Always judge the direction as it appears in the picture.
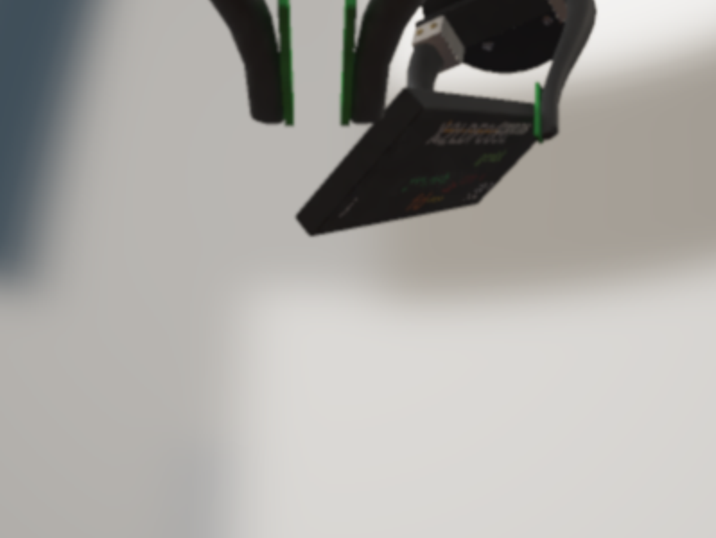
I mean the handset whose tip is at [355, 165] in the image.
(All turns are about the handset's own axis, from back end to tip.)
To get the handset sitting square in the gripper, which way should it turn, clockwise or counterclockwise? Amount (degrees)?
clockwise, 26°
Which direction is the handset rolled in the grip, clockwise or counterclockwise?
counterclockwise
